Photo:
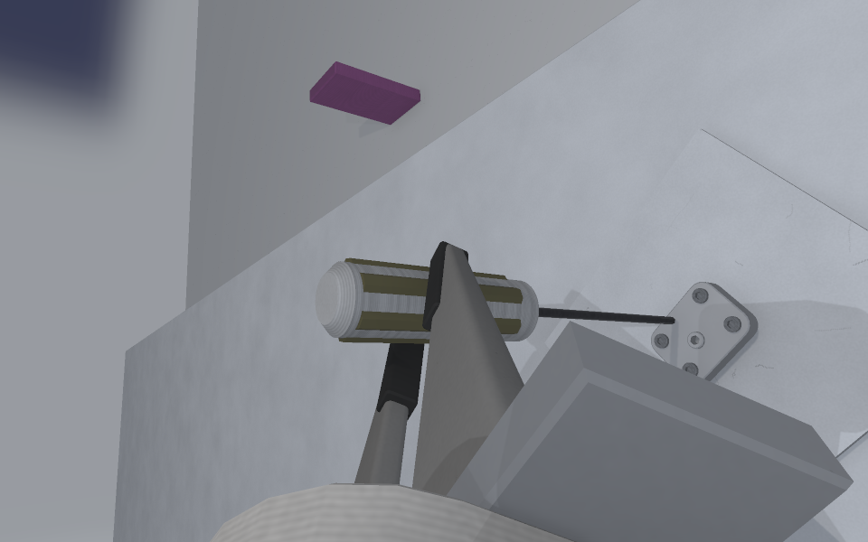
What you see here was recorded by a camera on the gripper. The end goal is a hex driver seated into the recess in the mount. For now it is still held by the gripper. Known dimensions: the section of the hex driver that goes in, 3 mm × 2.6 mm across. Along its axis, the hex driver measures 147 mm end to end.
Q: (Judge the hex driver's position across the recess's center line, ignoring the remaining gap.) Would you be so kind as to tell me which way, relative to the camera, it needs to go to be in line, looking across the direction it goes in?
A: Toward the camera

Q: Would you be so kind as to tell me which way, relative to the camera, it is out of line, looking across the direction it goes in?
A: Away from the camera

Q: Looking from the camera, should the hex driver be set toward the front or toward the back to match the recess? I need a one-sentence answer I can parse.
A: It should be set toward the front.

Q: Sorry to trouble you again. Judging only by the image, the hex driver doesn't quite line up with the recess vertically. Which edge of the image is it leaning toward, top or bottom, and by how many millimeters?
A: Top, 7.0 mm

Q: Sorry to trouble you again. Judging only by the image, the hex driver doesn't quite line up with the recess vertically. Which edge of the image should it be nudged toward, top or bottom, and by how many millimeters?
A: Bottom, 7.0 mm

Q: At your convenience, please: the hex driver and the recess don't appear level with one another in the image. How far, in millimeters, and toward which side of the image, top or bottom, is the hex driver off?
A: Toward the top, 7.0 mm
